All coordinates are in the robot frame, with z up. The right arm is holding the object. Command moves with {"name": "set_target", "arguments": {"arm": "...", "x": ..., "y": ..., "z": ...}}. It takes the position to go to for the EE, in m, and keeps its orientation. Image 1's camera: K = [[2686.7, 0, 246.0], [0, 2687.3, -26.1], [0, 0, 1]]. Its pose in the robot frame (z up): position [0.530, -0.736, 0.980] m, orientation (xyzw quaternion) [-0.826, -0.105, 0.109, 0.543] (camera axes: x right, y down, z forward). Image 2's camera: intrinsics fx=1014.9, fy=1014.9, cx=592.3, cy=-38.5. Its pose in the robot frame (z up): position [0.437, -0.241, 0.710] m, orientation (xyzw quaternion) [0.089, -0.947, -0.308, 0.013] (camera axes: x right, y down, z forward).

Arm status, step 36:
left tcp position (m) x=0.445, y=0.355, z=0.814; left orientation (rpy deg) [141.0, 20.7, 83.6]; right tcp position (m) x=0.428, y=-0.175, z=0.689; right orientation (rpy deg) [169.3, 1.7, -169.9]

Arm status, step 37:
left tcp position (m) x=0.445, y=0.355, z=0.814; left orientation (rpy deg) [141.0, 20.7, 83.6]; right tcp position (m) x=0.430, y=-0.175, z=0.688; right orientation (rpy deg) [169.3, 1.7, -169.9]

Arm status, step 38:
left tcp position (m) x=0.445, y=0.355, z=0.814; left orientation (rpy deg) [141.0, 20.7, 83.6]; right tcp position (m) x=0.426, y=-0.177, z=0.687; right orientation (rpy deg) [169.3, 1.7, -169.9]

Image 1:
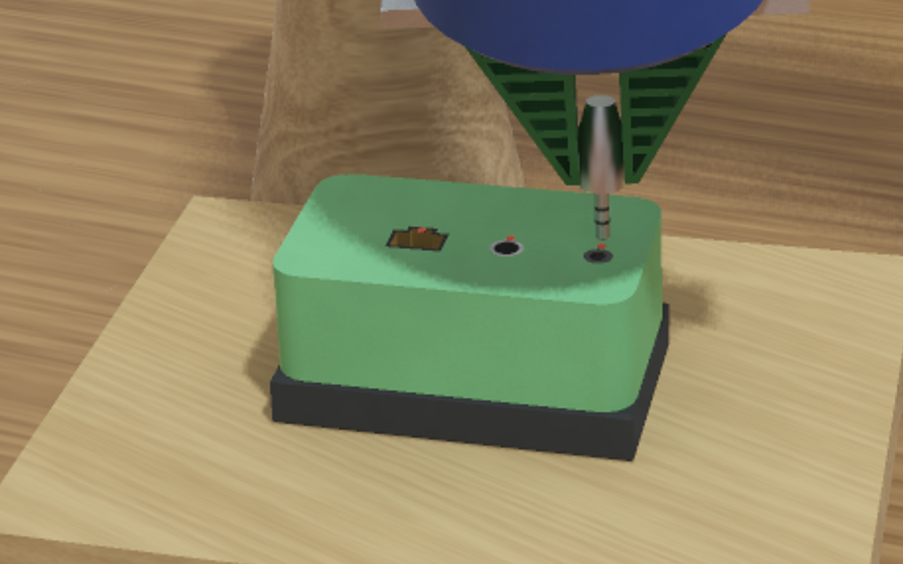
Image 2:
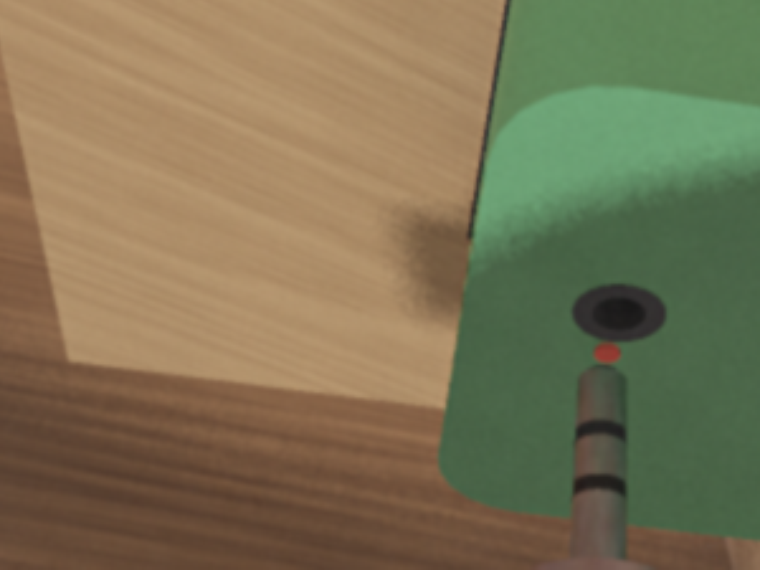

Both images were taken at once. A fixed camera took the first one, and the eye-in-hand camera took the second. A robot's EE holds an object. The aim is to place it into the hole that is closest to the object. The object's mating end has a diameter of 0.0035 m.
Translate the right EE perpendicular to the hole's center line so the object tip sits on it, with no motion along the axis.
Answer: {"name": "set_target", "arguments": {"arm": "right", "x": 0.425, "y": -0.177, "z": 0.687}}
